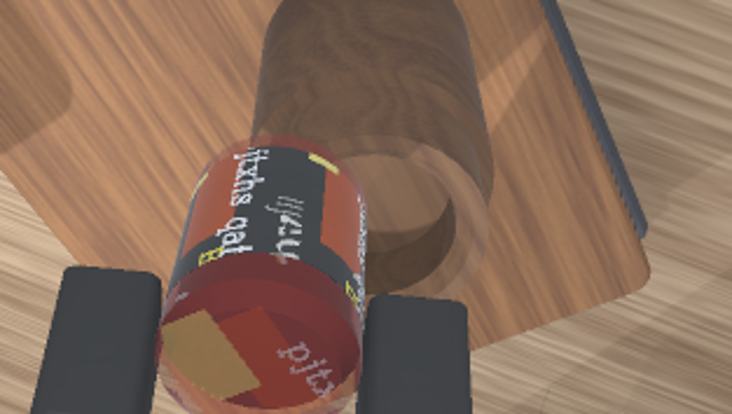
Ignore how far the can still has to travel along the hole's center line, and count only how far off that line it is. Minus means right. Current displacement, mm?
11.5 mm
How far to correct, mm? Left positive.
-11.5 mm
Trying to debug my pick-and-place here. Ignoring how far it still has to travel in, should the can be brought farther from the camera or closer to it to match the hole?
Farther
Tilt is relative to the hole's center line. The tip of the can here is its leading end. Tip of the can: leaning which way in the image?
Right
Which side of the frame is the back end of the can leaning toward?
Left
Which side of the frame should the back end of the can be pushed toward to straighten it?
Right
